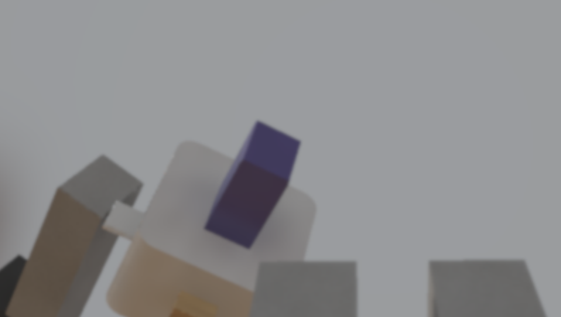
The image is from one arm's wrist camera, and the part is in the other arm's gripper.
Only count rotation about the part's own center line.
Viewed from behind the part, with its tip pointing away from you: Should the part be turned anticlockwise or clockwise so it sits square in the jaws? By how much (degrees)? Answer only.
Anticlockwise, 17 degrees
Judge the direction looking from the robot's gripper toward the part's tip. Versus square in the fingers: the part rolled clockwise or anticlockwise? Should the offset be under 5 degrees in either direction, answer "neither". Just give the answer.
Clockwise
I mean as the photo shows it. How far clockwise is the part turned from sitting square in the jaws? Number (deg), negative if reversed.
-17
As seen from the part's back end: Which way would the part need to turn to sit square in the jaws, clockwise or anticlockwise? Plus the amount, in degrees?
Anticlockwise, 17 degrees
